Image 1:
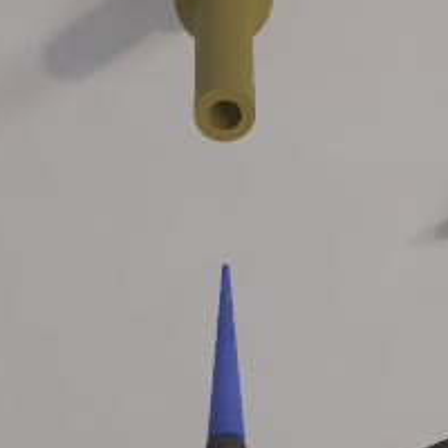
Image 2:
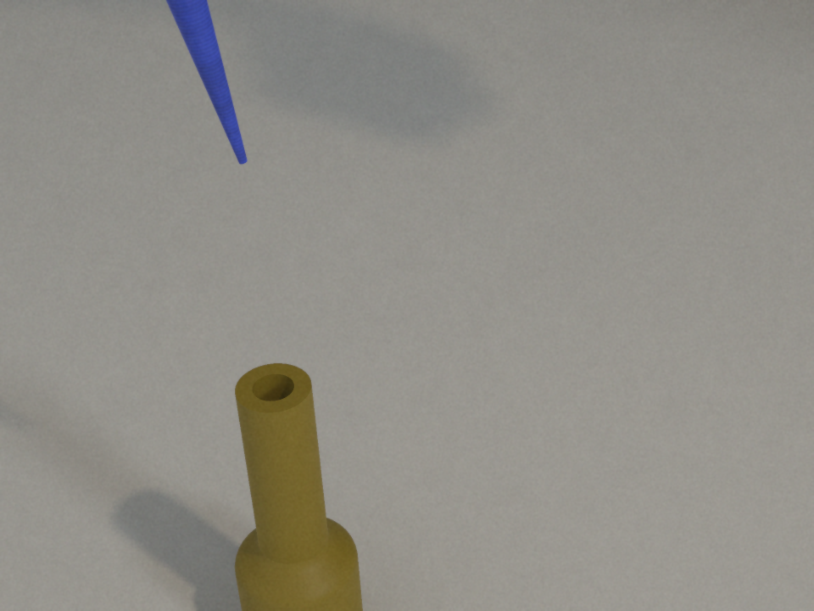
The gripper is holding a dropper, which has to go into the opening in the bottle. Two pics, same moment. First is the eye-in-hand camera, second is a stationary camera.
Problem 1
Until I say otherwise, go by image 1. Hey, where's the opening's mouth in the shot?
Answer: (224, 115)
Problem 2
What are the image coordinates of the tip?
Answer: (225, 266)
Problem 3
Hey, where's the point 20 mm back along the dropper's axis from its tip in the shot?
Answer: (225, 367)
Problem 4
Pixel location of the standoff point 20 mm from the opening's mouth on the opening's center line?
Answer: (225, 184)
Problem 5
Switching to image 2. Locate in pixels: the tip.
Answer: (243, 161)
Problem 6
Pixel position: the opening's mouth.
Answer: (273, 387)
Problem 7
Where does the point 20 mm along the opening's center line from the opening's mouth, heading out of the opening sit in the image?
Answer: (259, 284)
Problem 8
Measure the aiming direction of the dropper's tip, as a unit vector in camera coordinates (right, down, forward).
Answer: [0.21, 0.76, 0.61]
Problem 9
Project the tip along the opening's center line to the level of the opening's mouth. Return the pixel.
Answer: (273, 386)
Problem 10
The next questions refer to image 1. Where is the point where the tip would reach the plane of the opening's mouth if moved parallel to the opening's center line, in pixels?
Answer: (224, 115)
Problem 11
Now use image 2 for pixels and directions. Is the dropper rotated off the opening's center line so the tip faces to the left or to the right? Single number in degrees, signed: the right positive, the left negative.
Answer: +10
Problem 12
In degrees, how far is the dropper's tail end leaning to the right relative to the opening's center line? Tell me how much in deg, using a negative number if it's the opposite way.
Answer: -10
